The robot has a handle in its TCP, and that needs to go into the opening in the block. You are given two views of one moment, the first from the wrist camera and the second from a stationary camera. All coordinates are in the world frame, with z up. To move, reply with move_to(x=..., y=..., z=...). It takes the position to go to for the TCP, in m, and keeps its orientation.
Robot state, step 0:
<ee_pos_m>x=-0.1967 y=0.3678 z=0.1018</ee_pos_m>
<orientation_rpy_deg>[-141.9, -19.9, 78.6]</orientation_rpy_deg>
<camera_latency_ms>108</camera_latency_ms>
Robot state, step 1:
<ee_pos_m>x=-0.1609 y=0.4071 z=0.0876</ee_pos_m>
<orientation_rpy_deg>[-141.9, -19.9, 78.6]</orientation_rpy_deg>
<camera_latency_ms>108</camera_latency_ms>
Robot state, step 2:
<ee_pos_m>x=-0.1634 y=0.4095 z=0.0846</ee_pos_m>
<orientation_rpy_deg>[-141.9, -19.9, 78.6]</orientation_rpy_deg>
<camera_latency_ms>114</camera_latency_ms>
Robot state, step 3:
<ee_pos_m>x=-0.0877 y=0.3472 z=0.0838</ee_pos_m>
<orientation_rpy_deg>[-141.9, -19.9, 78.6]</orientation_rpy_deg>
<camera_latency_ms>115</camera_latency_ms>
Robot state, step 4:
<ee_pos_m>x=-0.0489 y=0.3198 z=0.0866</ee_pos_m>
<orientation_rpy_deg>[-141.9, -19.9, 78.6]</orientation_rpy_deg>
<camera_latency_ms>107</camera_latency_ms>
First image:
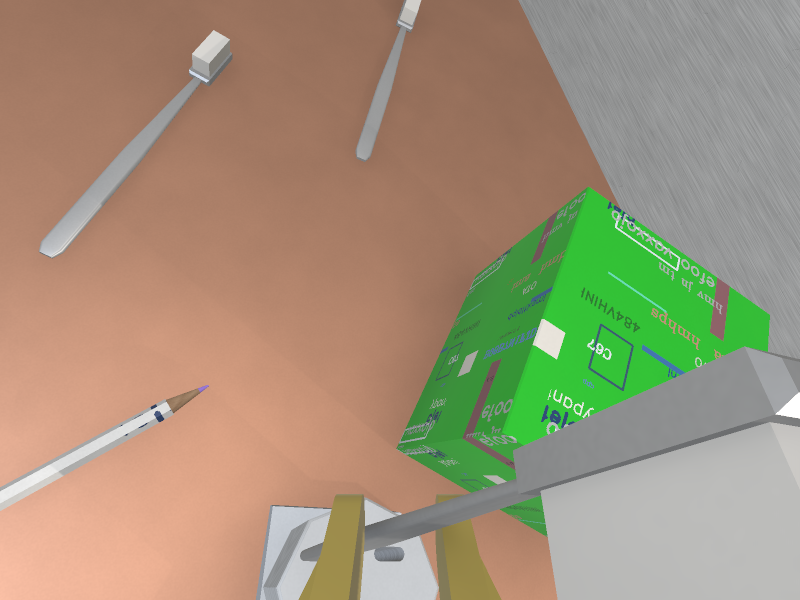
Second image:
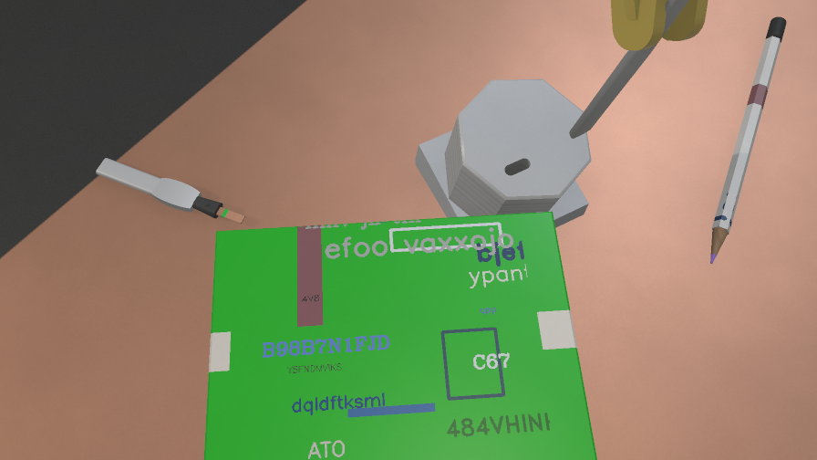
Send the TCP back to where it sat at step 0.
move_to(x=-0.1967, y=0.3678, z=0.1018)
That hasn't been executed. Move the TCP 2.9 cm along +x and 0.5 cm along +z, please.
move_to(x=-0.0199, y=0.3198, z=0.0916)
